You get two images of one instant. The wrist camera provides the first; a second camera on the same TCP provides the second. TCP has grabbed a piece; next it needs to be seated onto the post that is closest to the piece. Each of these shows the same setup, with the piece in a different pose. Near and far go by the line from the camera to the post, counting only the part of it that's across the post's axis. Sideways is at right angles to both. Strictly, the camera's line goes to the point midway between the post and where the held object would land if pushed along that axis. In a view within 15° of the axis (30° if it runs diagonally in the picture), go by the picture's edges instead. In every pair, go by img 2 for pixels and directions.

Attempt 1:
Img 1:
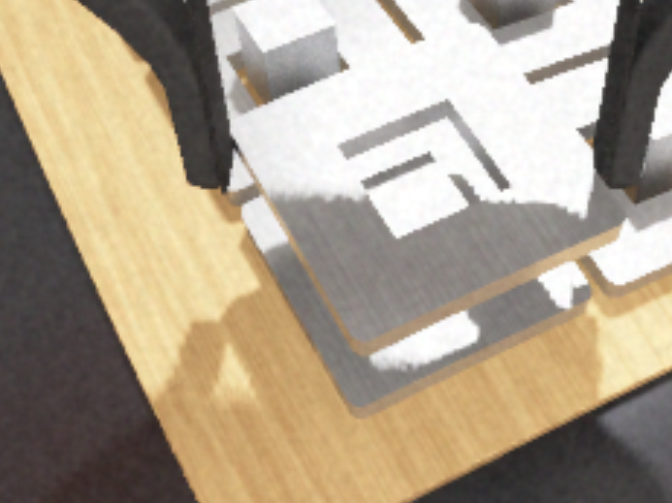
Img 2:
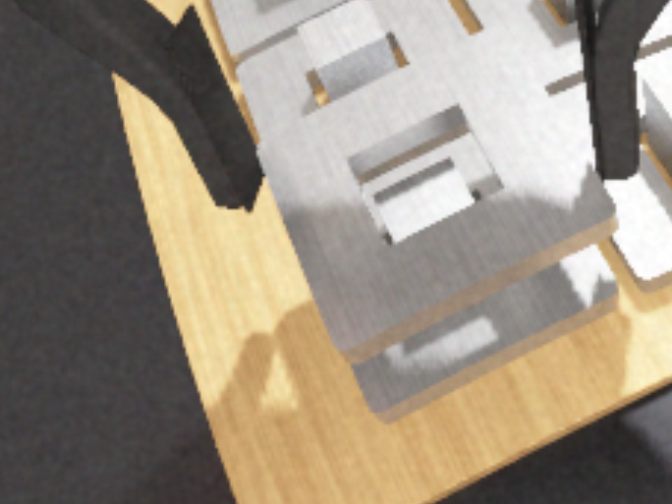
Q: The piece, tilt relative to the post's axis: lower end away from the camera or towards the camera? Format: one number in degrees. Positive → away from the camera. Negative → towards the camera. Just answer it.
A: 2
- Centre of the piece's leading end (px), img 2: x=431, y=190
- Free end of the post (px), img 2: x=425, y=204
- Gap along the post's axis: 3 mm

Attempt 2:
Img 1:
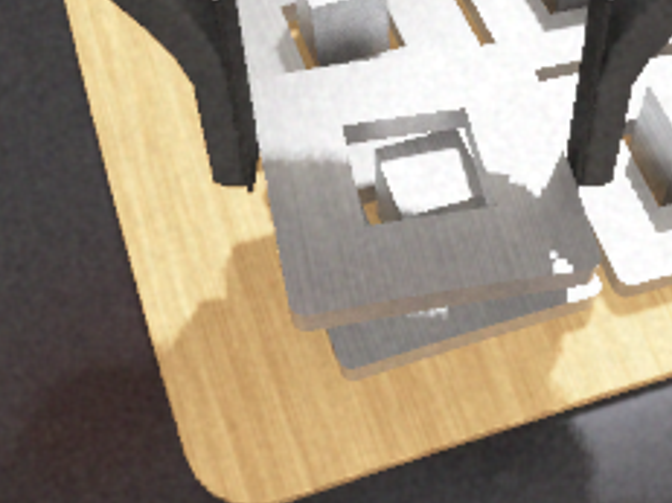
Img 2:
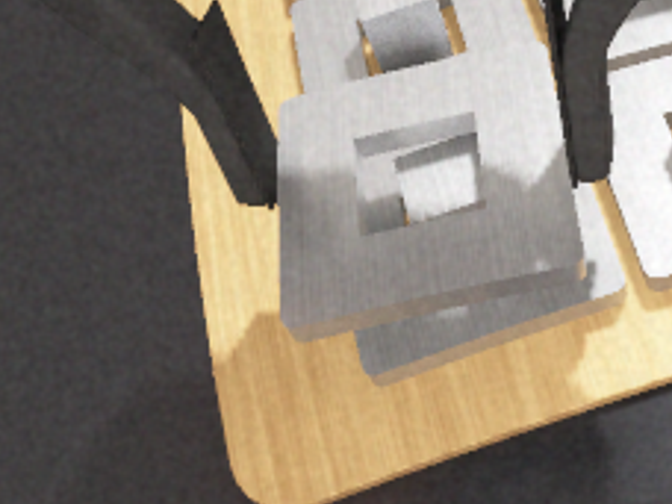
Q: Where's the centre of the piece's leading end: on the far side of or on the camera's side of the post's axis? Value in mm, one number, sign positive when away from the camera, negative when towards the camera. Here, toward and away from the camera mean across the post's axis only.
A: -2
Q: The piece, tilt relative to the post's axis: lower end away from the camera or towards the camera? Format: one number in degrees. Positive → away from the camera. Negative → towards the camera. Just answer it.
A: -1
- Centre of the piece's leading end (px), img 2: x=424, y=191
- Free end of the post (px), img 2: x=443, y=176
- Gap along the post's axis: 1 mm

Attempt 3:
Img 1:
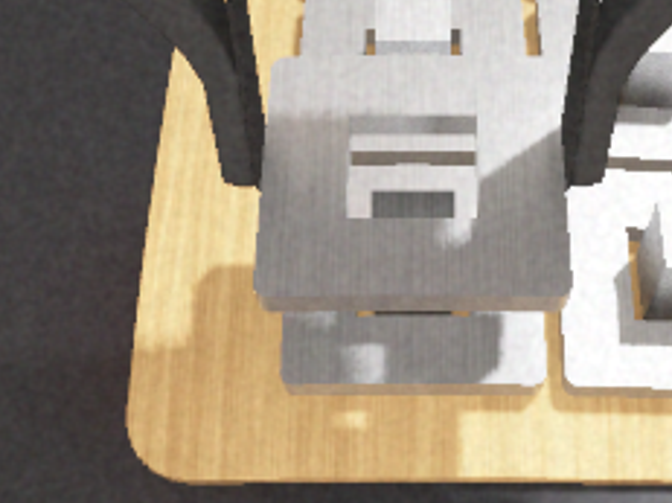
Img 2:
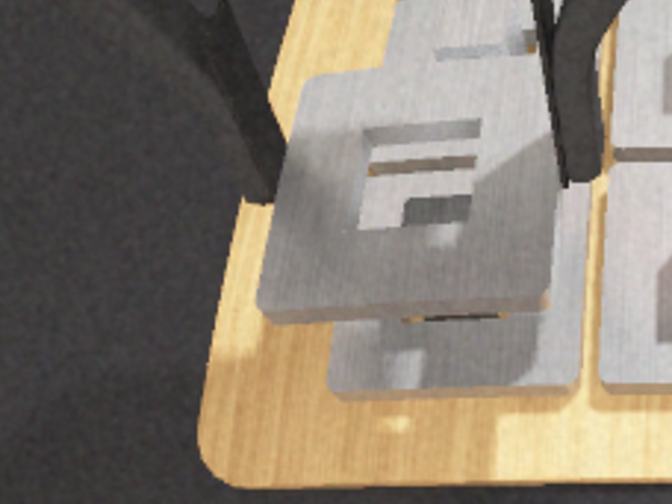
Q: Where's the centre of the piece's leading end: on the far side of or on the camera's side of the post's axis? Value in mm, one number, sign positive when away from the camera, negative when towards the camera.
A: 0
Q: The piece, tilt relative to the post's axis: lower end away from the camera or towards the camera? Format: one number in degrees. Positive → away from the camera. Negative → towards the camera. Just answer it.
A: 0
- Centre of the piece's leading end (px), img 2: x=422, y=191
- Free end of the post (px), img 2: x=439, y=230
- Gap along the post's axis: 10 mm

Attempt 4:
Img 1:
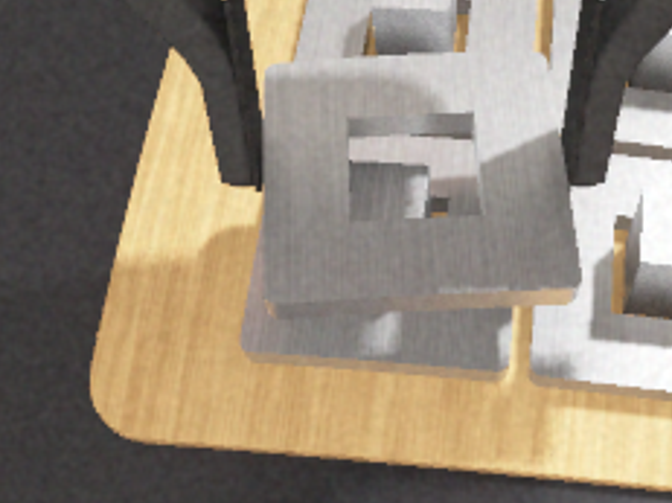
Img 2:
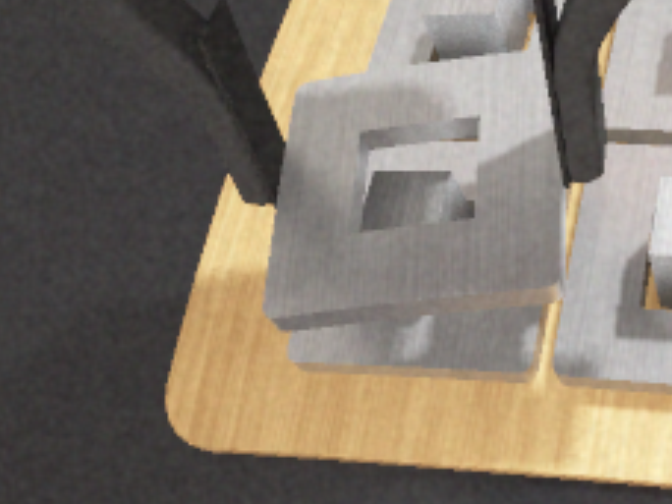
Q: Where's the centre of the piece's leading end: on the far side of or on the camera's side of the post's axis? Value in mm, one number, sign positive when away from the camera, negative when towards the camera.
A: -3
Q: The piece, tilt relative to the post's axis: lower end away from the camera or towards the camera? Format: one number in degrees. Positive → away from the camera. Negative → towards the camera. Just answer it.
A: -1
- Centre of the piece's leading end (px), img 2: x=423, y=191
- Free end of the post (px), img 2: x=402, y=206
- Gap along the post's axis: 5 mm
